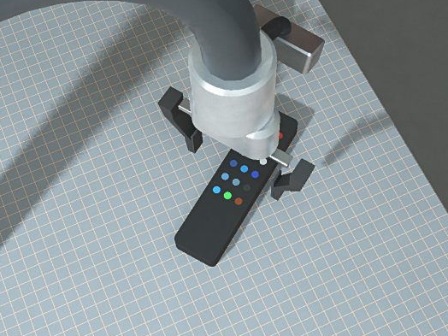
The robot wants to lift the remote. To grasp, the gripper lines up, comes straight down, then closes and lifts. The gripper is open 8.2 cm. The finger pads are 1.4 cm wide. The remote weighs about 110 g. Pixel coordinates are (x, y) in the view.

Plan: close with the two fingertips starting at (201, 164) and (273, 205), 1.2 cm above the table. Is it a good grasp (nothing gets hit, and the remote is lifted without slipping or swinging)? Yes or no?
Yes
